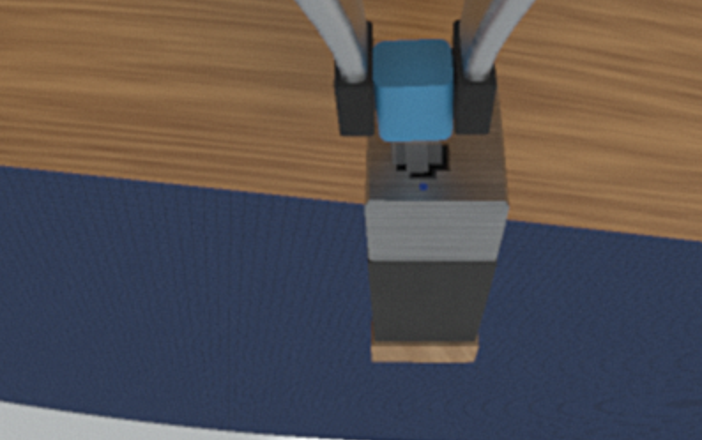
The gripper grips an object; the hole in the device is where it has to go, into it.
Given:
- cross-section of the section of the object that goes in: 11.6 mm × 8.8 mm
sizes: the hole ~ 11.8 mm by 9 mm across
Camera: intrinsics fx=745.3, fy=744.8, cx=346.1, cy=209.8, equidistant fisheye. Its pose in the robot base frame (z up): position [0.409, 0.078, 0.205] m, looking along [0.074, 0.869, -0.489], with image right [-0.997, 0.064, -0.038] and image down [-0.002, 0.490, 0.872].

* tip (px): (416,152)
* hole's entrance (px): (422,157)
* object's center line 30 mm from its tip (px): (413,79)
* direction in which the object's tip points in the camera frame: [0.10, 0.44, 0.89]
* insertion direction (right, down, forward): [0.06, 0.49, 0.87]
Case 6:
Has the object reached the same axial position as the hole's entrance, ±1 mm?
yes
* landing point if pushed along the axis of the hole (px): (416,153)
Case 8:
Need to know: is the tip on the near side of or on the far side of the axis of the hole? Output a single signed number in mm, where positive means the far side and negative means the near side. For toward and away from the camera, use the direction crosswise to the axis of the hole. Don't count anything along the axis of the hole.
+1.0
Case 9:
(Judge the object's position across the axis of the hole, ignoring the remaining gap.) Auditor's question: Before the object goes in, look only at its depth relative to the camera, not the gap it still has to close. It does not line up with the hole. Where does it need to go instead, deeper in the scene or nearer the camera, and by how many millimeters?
Nearer the camera, 1.0 mm
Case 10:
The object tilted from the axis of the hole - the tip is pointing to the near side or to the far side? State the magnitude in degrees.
far side, 3 degrees
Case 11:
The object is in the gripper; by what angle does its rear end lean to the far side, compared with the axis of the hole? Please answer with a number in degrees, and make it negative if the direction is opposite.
-3
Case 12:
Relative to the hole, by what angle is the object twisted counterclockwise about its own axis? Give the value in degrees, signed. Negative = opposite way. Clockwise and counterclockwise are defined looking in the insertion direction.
+1
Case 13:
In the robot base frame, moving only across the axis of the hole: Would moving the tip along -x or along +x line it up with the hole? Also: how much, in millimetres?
-x, 1.5 mm
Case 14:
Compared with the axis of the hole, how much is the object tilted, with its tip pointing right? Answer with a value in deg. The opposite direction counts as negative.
+2
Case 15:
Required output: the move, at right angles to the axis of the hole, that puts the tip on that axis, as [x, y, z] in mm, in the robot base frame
[-1.5, 0.0, 1.0]
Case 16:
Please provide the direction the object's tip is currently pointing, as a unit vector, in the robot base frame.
[-0.04, 1.00, -0.05]
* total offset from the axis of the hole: 1.8 mm
